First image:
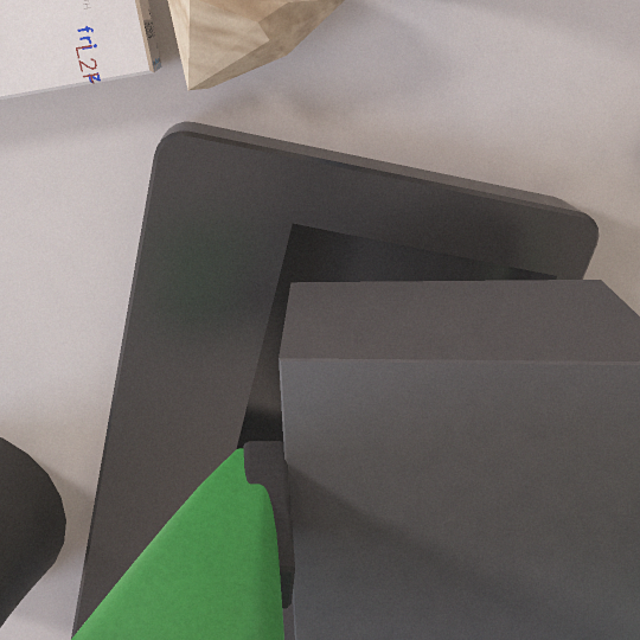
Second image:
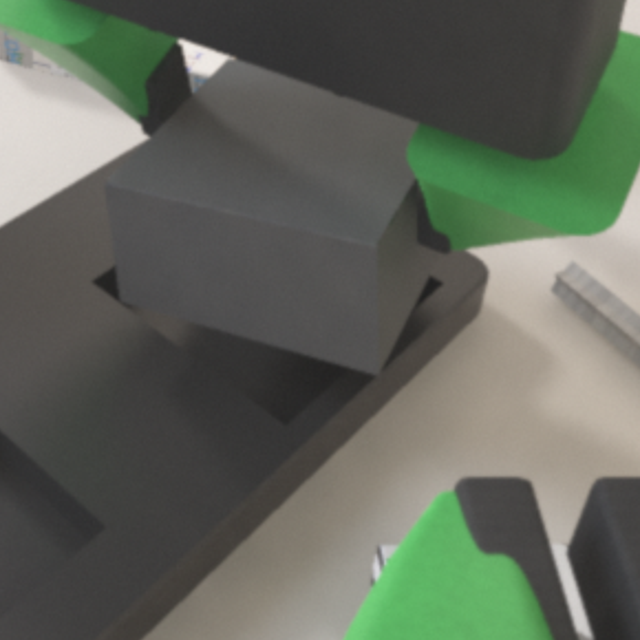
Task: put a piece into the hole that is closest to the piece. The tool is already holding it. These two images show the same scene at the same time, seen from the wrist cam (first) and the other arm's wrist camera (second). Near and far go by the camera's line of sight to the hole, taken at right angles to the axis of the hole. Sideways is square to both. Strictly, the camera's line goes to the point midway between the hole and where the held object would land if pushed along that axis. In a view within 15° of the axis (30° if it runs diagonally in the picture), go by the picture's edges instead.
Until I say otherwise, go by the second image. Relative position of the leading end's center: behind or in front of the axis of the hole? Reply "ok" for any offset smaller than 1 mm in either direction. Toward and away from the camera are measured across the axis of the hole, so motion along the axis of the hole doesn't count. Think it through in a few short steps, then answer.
The second image: leading end at (296, 256), hole at (267, 282)
The first image: leading end at (437, 409), hole at (388, 368)
Let g be the gap along the axis, d the offset away from the second image's camera, and s the offset to the right in the second image
s ≈ 5.4 mm
In the second image it looks 5.7 mm out along the axis: 0.73 g + 0.69 d - 0.01 s = 5.7
In the first image it looks 10.0 mm out along the axis: 0.56 g - 0.83 d + 0.01 s = 10.0
Solving: g = 11.7 mm, d = -4.1 mm
Answer: in front
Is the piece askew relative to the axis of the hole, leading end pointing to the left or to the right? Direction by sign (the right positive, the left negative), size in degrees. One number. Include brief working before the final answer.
Leading end at (296, 256)
20 mm back along its center line: (292, 173)
If it were straight, that would be at (305, 179)
The difference has a component of 12.8 px to the left
At about 5.22 px/mm, that's 12.8 / 5.22 = 2.5 mm
Its tail end leans asin(2.5 / 20) = 7° that way, so its leading end points to the right
Answer: 7
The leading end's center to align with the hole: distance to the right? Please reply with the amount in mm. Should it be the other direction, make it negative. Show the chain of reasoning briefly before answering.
Leading end at (296, 256), hole at (267, 282)
Gap along the axis ≈ 11.8 mm
Pushed straight in, it lands at (292, 299)
Its miss has a component of 25.8 px to the right
Scale that way ≈ 4.81 px/mm
Offset = 25.8 / 4.81 = 5.4 mm
Answer: -5.4
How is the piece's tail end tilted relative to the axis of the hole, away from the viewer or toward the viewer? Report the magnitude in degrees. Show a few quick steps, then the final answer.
Leading end at (296, 256)
20 mm back along its center line: (292, 173)
If it were straight, that would be at (305, 179)
The difference has a component of 5.0 px away from the viewer
At about 3.21 px/mm, that's 5.0 / 3.21 = 1.6 mm
Its tail end leans asin(1.6 / 20) = 5° that way, so its leading end points toward the viewer
Answer: away, 5 degrees
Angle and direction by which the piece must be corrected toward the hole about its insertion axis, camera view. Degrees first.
16° clockwise
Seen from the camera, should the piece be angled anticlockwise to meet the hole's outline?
No
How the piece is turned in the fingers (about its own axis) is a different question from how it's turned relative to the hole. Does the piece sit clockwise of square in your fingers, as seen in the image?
No
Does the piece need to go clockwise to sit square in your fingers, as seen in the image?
Yes
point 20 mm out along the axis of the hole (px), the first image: (414, 430)
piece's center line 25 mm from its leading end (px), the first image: (463, 506)
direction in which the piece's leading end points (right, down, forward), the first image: [0.14, -0.28, 0.95]
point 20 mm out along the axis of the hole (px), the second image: (274, 209)
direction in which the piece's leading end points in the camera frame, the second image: [0.09, 0.88, 0.46]
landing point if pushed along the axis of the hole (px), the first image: (419, 375)
